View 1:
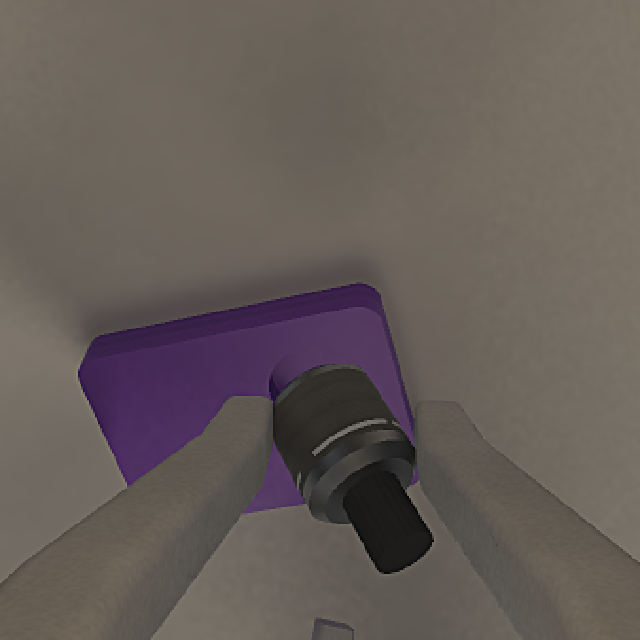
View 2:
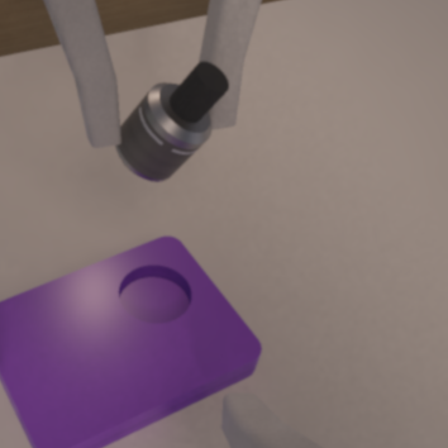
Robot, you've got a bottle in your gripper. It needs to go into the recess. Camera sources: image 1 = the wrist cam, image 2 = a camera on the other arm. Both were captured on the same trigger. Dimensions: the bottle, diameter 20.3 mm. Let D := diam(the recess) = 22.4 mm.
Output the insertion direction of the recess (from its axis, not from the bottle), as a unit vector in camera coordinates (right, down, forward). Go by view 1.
[0.05, -0.47, 0.88]
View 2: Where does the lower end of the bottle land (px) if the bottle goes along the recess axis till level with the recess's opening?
(137, 235)
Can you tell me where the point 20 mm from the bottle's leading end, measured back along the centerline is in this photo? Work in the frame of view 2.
(181, 112)
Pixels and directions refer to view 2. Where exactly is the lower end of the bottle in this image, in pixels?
(141, 156)
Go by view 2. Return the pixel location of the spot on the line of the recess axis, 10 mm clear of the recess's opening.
(157, 272)
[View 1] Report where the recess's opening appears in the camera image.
(317, 388)
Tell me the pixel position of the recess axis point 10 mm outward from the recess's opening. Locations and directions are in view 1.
(316, 416)
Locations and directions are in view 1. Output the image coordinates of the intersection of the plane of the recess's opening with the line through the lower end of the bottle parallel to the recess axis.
(320, 297)
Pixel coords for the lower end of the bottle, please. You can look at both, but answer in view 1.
(314, 396)
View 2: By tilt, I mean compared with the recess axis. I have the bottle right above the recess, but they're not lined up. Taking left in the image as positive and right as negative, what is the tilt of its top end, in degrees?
-30°
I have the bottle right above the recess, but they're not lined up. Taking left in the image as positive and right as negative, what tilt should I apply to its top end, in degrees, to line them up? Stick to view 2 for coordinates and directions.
30°
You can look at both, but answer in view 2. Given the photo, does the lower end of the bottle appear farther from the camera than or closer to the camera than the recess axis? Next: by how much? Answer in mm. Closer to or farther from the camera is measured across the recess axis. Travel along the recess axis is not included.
23 mm farther
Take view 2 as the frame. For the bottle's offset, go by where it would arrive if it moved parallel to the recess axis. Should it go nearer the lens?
Yes
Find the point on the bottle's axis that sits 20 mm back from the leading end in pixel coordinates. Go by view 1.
(364, 483)
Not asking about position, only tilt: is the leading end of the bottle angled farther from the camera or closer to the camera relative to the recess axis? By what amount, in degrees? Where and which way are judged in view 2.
4 degrees farther
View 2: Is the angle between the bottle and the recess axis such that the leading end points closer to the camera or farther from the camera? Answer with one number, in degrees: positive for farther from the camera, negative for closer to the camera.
4
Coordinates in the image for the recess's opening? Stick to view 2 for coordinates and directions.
(155, 293)
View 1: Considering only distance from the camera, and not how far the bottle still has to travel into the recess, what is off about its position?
It is too close to the camera
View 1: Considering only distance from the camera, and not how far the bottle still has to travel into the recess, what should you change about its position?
Move it farther from the camera
